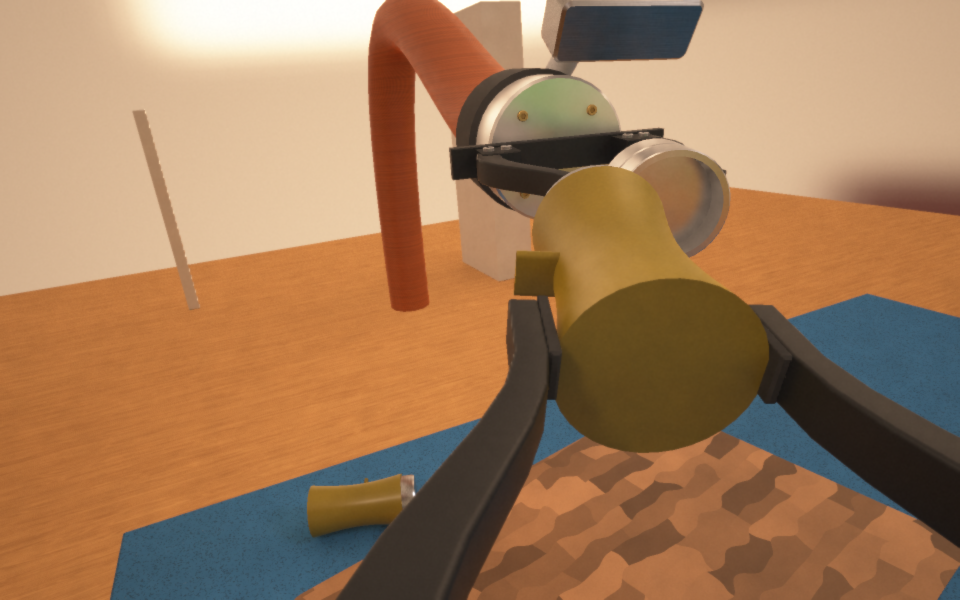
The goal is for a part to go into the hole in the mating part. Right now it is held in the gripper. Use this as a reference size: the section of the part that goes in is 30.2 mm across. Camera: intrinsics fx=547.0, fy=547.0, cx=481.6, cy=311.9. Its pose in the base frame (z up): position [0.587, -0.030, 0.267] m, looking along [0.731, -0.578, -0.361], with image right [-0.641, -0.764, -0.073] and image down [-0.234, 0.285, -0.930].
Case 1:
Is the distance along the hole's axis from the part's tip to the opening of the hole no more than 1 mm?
no
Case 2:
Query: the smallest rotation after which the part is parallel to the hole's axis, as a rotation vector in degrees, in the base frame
[3, 4, 3]
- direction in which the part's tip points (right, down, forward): [0.03, -0.49, 0.87]
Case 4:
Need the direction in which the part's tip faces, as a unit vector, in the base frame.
[0.73, -0.67, 0.14]
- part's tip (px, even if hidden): (593, 219)
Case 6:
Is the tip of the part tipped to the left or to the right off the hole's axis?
right
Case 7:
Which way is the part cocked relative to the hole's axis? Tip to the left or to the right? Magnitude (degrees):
right, 3°
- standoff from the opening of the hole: 19.3 mm
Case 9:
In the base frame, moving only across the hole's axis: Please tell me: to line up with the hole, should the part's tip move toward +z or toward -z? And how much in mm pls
-z, 3.9 mm
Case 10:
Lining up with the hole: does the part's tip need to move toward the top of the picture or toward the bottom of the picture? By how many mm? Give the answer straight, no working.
down, 1.9 mm
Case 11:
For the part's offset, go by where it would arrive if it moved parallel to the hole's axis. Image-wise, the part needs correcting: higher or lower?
Lower
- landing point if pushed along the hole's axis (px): (580, 203)
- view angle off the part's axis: 22°
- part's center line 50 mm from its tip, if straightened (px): (648, 291)
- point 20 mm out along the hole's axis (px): (696, 226)
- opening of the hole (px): (672, 208)
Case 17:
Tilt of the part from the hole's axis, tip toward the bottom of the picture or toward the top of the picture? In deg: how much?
up, 5°
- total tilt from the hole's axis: 6°
